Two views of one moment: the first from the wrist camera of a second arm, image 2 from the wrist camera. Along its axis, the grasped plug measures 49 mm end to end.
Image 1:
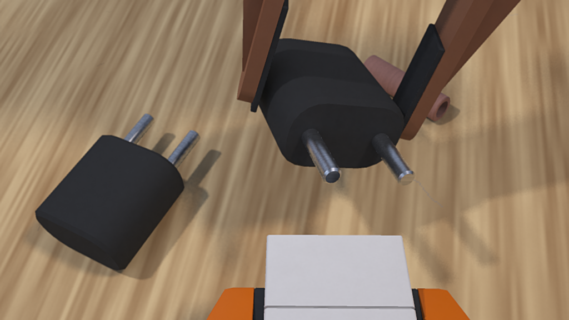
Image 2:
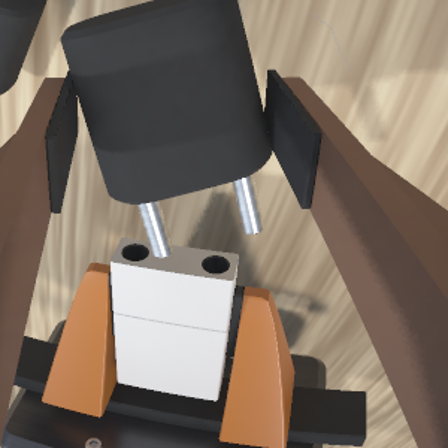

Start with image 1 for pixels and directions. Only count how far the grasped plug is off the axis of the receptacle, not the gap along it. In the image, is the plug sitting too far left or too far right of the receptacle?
Right
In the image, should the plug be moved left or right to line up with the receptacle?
Left
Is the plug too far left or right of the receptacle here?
right
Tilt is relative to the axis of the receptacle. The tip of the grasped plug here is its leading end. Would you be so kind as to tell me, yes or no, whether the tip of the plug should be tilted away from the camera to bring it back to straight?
Yes
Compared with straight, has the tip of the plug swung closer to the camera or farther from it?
closer
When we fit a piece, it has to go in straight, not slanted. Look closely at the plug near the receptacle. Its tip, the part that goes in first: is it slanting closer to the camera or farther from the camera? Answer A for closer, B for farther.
A
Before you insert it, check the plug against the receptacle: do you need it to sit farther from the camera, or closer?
Farther
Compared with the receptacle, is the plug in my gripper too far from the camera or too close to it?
It's too close to the camera.
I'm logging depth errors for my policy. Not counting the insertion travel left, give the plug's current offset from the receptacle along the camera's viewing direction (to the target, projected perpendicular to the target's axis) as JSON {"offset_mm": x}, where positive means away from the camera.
{"offset_mm": -7.0}
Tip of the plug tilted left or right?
Right
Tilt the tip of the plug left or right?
Left
